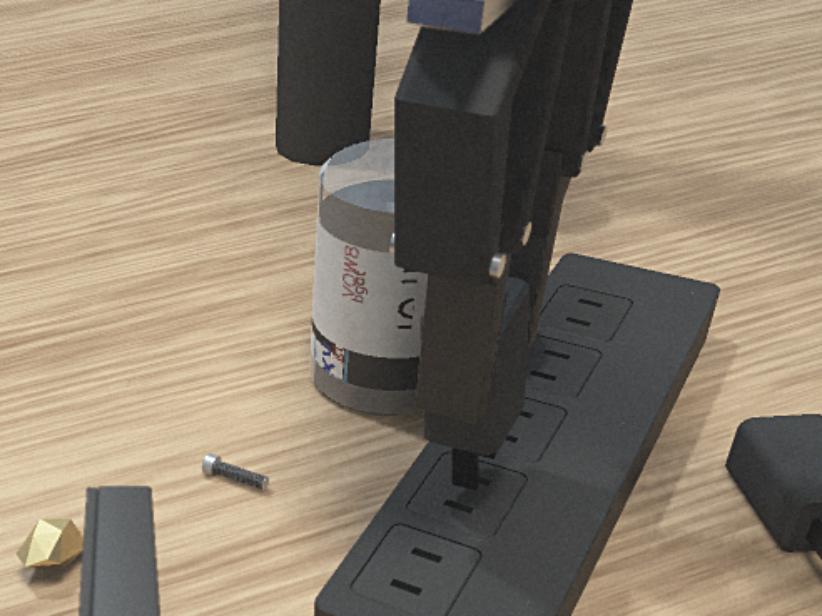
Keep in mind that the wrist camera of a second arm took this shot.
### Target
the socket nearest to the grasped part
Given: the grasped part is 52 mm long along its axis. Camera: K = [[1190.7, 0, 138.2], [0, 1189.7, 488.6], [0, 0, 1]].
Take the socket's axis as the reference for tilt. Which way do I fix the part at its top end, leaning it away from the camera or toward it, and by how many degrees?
Away from the camera, 5°
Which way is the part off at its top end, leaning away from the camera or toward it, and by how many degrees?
Toward the camera, 5°
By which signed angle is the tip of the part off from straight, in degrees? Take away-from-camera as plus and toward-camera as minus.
+5°
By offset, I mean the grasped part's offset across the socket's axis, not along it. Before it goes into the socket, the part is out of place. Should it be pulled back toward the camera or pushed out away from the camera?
Pulled back
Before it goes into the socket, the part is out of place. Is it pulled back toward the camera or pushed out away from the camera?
Pushed out
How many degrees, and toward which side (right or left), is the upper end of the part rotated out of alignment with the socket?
7° to the left
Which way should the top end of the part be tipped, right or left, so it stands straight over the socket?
It should be tipped right.
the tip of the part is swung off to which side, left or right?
right
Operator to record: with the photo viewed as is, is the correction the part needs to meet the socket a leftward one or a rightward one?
Leftward
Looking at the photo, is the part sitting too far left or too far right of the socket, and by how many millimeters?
Too far right, 0.8 mm
